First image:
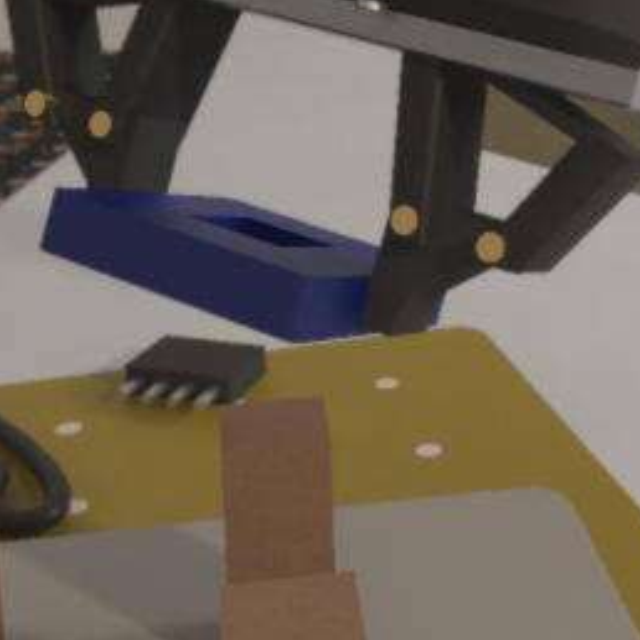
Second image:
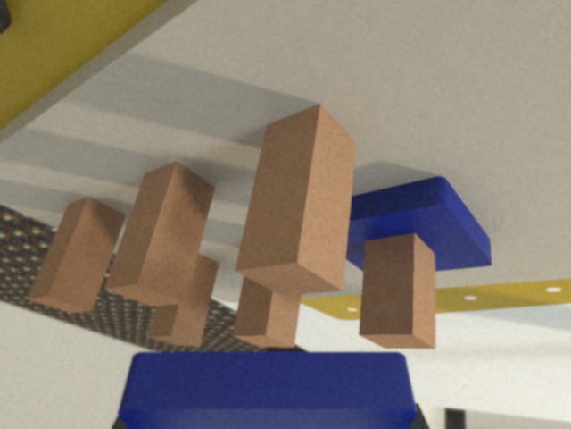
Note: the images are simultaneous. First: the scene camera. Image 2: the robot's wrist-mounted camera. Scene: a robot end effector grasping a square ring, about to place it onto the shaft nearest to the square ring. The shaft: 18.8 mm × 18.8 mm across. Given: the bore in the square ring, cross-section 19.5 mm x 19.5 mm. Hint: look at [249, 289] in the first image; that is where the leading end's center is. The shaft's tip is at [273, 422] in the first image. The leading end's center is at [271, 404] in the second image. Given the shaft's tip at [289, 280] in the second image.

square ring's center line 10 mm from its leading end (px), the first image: [264, 233]
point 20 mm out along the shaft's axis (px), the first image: [269, 318]
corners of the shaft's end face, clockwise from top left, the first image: [220, 405], [322, 396], [330, 441], [220, 451]
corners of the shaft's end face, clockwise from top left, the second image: [234, 270], [296, 262], [342, 290], [282, 295]
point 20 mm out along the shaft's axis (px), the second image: [275, 366]
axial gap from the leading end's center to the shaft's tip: 27.3 mm
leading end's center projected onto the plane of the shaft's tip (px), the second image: [289, 287]
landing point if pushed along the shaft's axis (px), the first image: [256, 435]
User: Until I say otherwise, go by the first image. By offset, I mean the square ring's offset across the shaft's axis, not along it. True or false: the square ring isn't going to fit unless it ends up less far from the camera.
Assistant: False
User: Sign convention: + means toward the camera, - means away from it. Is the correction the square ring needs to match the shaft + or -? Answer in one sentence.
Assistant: The correction is -.
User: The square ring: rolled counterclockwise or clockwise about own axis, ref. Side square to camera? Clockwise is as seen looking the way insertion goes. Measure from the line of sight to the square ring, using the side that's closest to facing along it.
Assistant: clockwise
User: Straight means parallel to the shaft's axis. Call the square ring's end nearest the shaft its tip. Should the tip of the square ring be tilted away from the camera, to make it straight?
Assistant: Yes
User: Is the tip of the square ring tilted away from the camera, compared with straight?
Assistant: No
